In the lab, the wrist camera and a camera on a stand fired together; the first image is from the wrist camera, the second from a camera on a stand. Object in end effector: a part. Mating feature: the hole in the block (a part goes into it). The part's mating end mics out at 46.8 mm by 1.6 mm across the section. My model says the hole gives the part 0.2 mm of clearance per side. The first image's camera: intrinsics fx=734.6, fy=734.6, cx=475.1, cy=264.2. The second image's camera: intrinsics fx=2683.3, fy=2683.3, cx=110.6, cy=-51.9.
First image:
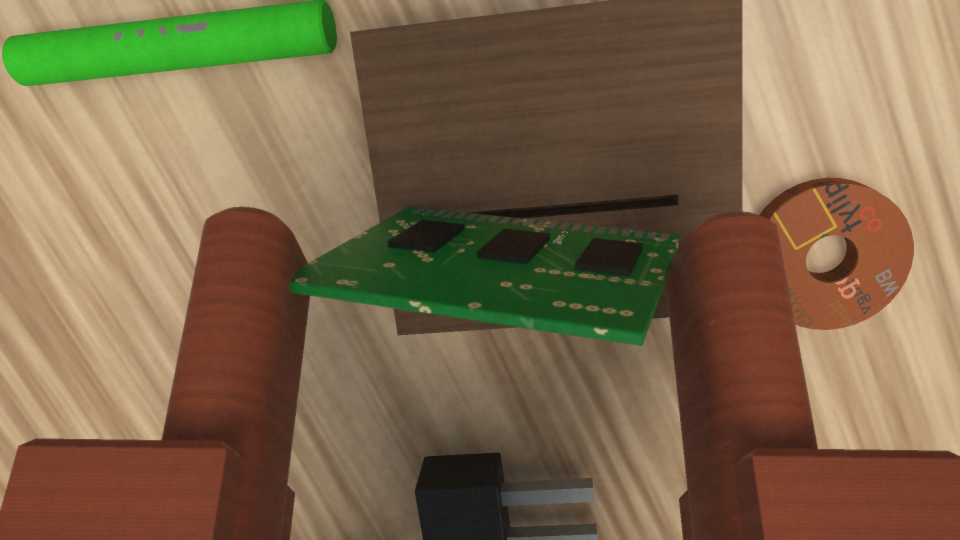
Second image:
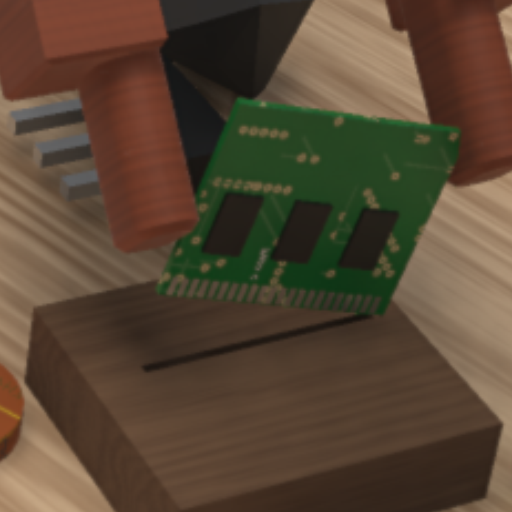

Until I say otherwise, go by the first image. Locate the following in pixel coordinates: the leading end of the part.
(535, 224)

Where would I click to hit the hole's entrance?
(542, 211)

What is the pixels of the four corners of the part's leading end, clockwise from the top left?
(410, 206), (677, 233), (676, 243), (410, 215)

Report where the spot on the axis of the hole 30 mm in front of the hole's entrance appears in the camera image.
(540, 264)

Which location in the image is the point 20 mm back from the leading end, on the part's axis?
(497, 260)

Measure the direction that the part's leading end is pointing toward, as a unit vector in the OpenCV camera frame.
[0.35, -0.31, 0.88]

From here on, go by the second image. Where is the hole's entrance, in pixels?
(259, 341)

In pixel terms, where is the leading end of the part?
(271, 303)

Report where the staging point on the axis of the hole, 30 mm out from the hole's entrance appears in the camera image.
(284, 204)

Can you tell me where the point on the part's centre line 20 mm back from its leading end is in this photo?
(313, 210)

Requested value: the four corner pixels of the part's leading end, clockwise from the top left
(157, 290), (377, 310), (381, 316), (160, 295)

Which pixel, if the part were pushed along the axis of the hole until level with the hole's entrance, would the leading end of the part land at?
(265, 340)

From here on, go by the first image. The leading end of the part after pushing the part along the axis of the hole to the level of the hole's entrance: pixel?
(536, 211)

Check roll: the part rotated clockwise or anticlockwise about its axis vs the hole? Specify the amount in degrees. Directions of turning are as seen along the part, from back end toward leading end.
clockwise, 7 deg

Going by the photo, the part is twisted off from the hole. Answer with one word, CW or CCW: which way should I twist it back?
CCW

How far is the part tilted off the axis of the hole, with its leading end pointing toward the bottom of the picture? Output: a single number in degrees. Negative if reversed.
-1

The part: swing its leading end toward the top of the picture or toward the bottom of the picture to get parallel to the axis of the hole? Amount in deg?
down, 1 deg

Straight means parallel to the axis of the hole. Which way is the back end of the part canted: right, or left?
It's canted left.

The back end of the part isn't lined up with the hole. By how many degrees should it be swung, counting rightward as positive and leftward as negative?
+15°

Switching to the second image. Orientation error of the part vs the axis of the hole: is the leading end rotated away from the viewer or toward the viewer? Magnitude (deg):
toward, 8 deg

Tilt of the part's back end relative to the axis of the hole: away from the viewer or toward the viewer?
away
